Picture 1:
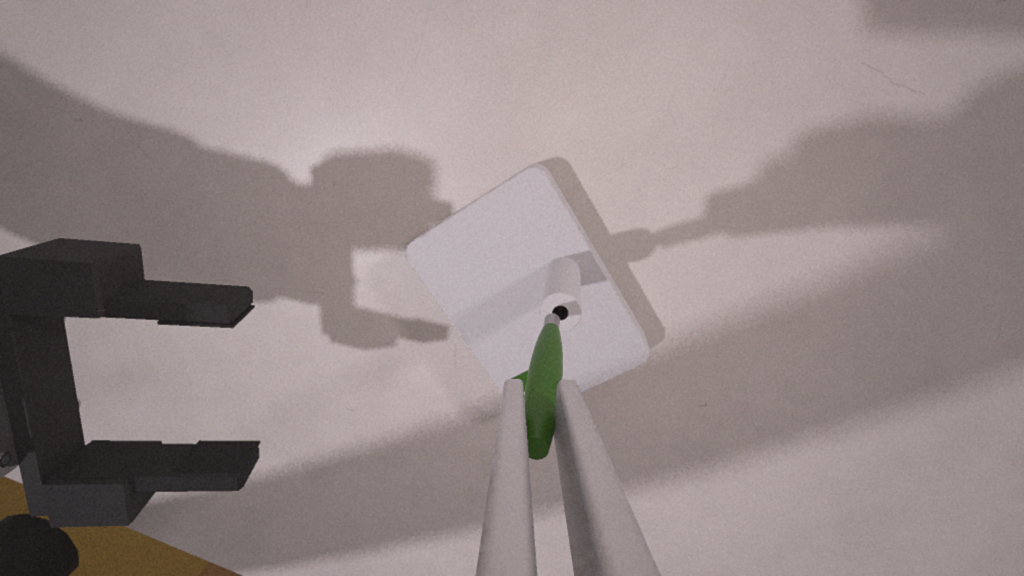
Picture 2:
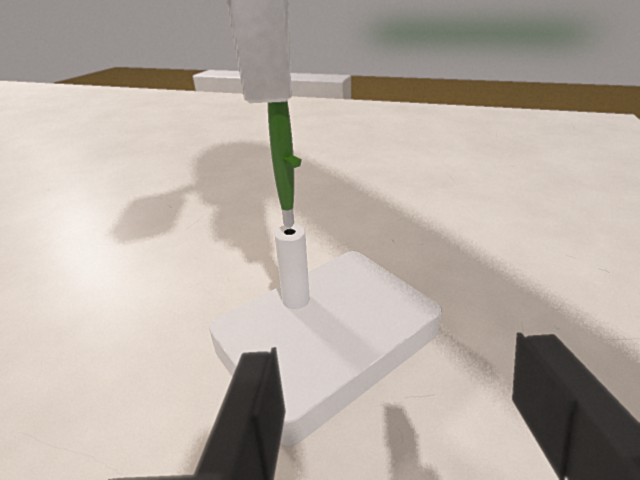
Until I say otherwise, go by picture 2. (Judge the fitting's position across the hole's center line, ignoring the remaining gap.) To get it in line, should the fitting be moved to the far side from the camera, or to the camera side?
To the far side from the camera, 2.6 mm.
